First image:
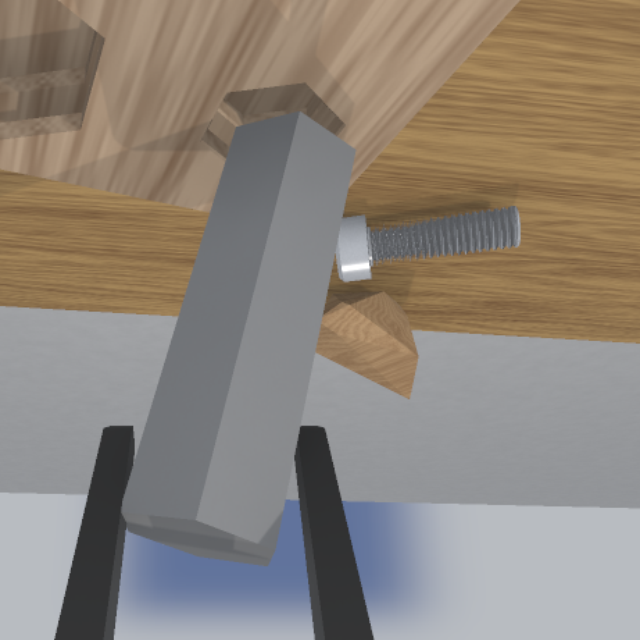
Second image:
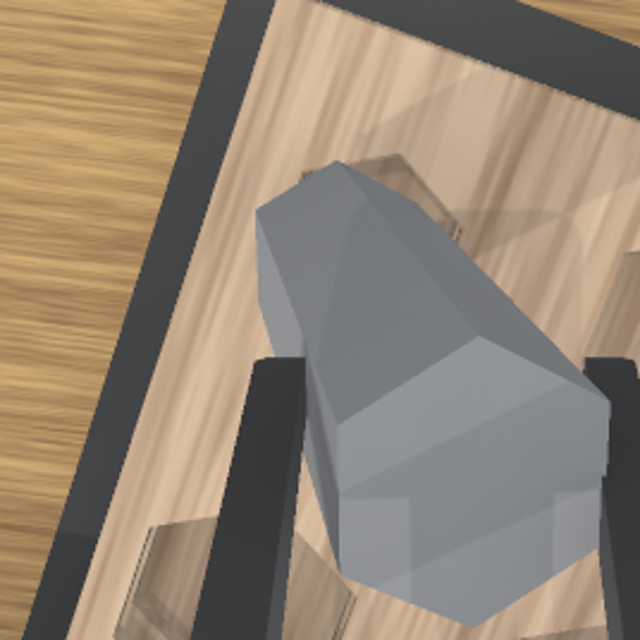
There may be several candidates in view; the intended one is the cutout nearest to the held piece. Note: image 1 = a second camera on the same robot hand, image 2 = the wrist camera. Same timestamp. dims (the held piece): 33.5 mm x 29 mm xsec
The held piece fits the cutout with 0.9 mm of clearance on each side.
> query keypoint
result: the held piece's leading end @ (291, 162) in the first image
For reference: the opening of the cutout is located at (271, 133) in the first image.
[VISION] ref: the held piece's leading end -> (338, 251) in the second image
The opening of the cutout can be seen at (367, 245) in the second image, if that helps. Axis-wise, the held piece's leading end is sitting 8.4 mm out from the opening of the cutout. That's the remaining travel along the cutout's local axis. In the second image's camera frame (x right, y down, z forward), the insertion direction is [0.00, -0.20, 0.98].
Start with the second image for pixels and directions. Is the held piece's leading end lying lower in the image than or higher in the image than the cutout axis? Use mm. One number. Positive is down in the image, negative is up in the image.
-0.4
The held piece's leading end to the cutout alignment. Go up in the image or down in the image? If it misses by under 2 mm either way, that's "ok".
ok
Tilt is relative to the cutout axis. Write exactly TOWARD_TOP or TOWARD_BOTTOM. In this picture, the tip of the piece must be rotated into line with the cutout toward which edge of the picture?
TOWARD_BOTTOM
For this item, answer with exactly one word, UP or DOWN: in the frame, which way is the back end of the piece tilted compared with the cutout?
DOWN
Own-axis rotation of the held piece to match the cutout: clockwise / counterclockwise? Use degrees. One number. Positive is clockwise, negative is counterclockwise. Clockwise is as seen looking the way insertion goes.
20
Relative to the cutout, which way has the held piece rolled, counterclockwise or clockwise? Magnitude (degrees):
counterclockwise, 20 degrees
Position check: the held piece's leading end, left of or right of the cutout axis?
left
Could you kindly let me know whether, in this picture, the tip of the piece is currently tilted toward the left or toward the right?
The tip is tilted toward the left.
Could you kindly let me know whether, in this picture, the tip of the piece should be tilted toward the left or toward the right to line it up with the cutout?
The tip should be tilted toward the right.
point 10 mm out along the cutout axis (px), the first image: (272, 167)
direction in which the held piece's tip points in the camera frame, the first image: [0.24, -0.88, 0.41]
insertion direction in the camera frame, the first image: [0.00, -0.94, 0.35]
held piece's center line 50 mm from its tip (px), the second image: (392, 344)
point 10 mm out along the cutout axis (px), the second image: (363, 255)
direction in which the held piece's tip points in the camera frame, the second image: [-0.24, -0.27, 0.93]
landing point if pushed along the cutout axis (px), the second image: (342, 243)
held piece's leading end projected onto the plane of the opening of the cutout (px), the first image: (290, 135)
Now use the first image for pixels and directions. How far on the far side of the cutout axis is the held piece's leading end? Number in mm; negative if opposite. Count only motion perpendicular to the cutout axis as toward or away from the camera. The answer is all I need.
1.0
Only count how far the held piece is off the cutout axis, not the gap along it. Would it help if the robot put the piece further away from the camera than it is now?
No
